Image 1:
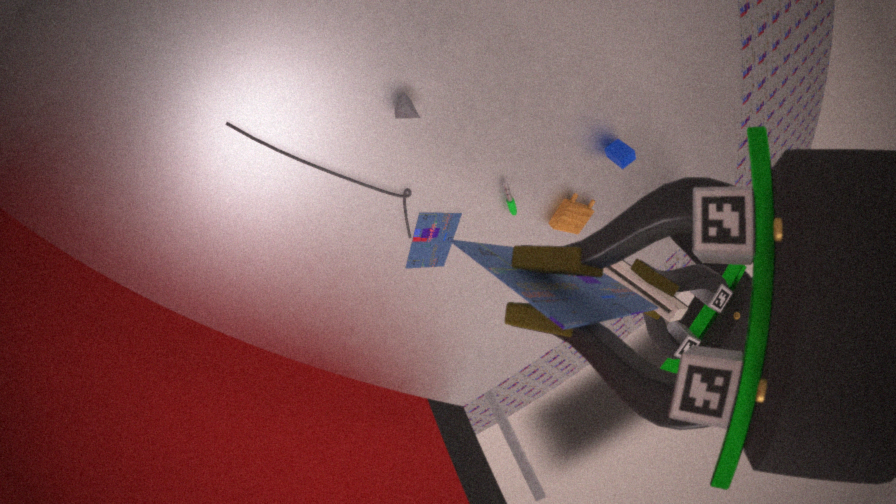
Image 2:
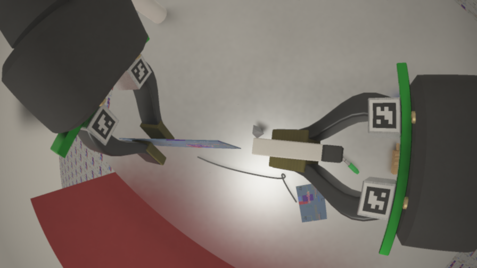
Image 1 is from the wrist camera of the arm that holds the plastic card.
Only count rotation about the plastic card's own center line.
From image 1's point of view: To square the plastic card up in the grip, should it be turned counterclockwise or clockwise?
Counterclockwise
